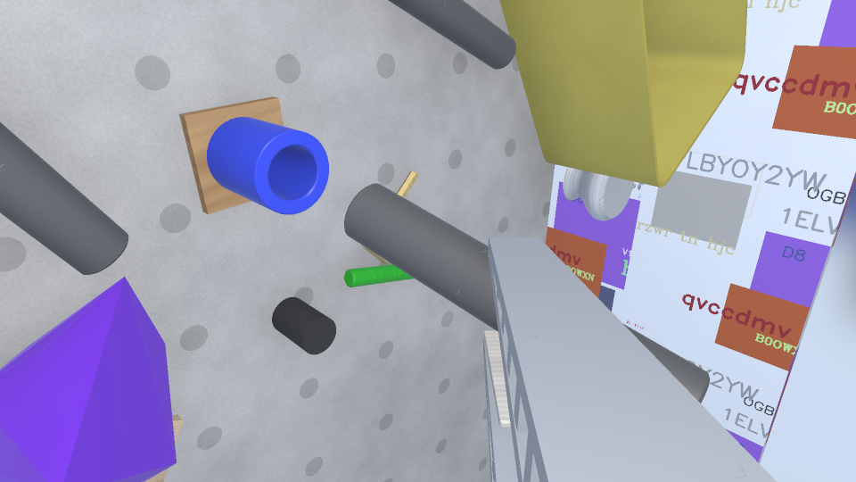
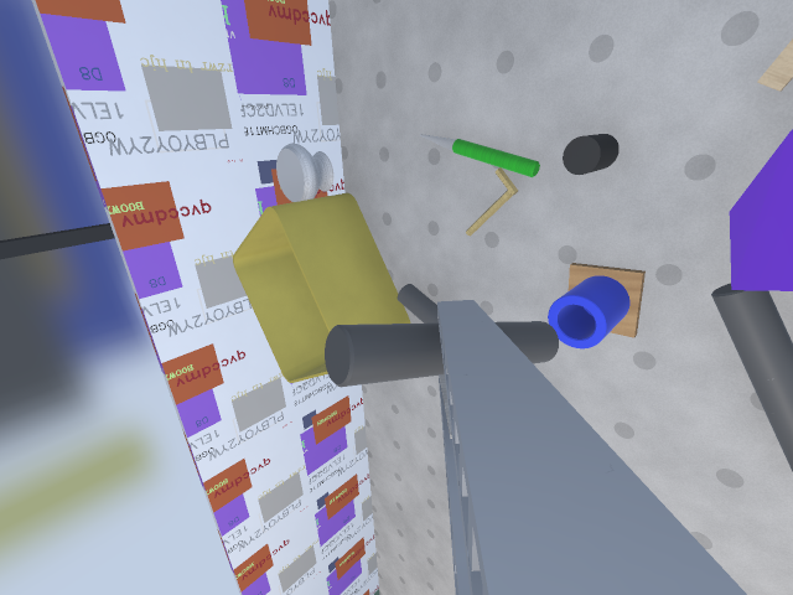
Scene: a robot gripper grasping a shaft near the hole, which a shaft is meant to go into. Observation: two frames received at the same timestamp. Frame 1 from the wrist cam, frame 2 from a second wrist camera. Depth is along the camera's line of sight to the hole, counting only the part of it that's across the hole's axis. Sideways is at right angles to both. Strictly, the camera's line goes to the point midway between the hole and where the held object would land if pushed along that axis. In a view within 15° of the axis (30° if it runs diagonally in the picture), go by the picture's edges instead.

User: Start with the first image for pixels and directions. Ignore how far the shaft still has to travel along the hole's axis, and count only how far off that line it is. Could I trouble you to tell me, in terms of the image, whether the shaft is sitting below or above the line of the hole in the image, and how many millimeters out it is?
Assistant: Below, 2.9 mm

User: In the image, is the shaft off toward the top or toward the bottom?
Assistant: Bottom

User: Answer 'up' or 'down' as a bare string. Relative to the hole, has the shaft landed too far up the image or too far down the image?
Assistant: down

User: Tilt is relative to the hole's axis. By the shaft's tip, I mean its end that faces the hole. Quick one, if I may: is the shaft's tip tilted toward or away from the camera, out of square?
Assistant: Toward

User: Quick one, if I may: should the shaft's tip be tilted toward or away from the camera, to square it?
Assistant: Away

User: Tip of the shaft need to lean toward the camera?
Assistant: No

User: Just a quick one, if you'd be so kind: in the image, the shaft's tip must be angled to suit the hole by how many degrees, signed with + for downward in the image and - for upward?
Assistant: +9°

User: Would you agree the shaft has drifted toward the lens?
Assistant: No

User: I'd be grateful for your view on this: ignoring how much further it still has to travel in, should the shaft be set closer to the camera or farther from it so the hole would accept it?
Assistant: closer
